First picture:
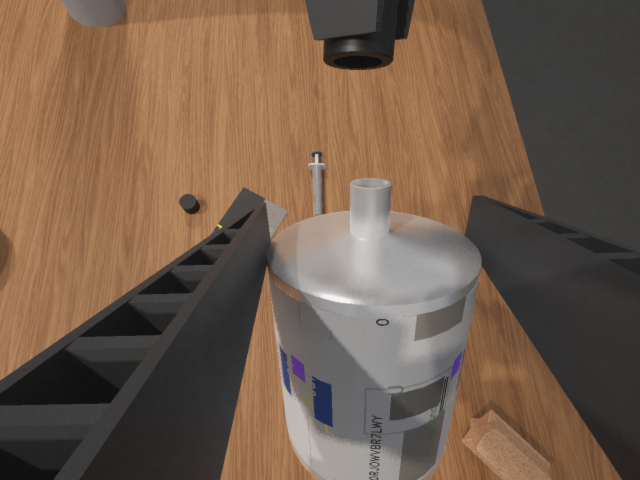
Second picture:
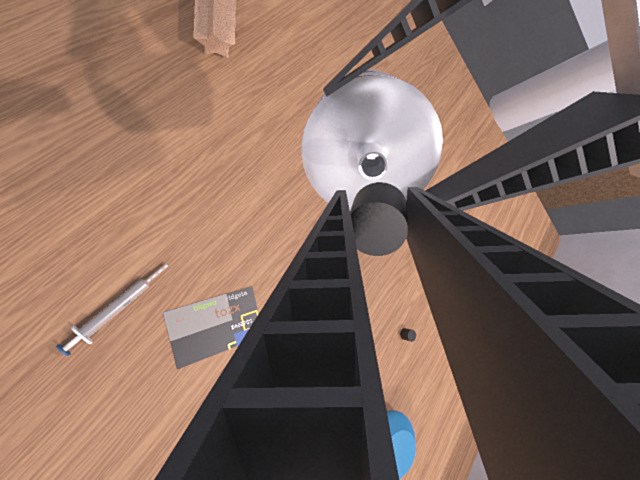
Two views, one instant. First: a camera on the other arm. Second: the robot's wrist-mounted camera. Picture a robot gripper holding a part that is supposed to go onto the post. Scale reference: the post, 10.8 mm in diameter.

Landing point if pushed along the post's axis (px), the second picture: (373, 176)
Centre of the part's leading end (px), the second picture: (379, 207)
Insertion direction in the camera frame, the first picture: [0.04, 0.91, 0.41]
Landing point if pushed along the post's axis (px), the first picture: (356, 181)
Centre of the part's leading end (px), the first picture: (357, 62)
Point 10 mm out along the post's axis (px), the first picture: (371, 142)
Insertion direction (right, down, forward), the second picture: [0.08, -0.50, 0.86]

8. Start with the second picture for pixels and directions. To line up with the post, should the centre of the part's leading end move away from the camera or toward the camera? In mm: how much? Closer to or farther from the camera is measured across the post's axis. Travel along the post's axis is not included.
4 mm toward

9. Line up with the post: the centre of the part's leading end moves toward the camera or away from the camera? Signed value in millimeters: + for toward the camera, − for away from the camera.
4
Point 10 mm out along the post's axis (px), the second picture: (375, 175)
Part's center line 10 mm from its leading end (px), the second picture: (377, 222)
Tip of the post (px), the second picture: (373, 166)

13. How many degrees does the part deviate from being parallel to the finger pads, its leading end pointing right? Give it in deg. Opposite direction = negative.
11

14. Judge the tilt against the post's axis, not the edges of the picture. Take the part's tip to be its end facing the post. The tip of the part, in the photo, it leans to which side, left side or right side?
right

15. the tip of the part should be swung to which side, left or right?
left
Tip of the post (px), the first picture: (370, 182)
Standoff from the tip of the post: 28 mm
